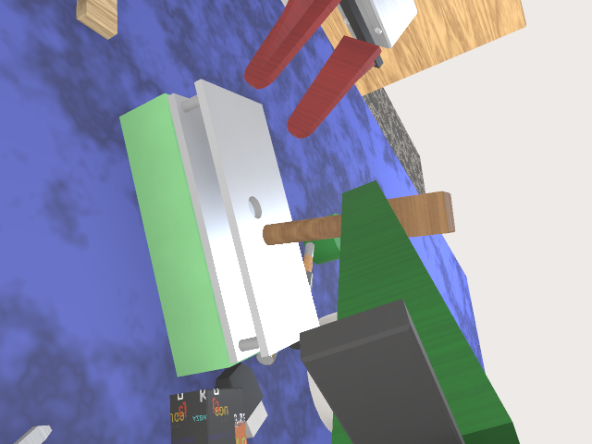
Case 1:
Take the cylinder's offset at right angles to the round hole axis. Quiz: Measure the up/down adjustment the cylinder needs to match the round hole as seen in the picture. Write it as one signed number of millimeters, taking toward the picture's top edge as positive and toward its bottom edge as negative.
+13.5 mm

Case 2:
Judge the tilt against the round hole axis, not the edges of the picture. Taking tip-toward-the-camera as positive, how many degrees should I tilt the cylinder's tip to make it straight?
2 degrees

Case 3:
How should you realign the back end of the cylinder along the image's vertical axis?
Tilt it up
